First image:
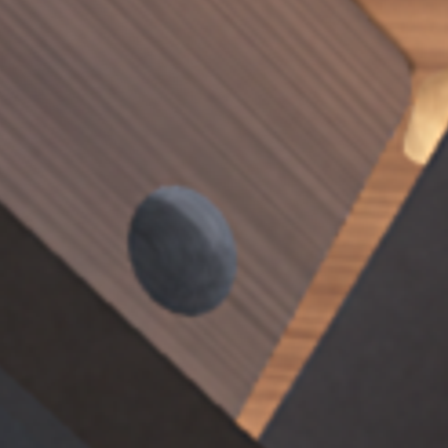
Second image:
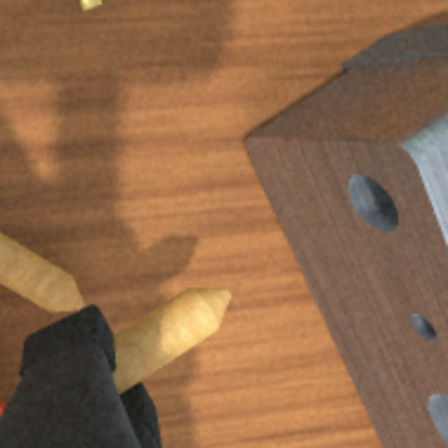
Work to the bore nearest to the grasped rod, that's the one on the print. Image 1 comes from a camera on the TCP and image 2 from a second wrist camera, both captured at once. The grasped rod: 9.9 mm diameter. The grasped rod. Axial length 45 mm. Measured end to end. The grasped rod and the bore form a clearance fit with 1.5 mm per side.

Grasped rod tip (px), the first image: [412, 148]
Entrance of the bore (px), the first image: [183, 250]
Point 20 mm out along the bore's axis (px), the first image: [311, 192]
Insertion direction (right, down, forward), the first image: [-0.67, 0.38, 0.63]
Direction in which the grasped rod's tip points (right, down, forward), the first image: [-0.67, 0.38, 0.63]
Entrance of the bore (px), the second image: [372, 203]
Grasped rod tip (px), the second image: [227, 292]
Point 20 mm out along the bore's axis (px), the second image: [286, 260]
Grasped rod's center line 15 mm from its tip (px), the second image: [162, 335]
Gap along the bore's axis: 33 mm
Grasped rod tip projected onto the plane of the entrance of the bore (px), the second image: [367, 200]
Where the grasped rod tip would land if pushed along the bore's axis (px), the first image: [192, 247]
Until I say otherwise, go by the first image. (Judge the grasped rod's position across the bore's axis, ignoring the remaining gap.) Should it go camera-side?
Yes.
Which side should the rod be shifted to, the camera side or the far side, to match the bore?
The camera side, 1 mm.
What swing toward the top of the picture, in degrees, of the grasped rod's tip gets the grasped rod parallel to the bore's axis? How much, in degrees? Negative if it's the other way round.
0.0
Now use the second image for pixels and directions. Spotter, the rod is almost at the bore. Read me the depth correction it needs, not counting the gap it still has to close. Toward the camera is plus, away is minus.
+1 mm
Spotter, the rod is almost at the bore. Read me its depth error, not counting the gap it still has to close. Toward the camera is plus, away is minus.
-1 mm
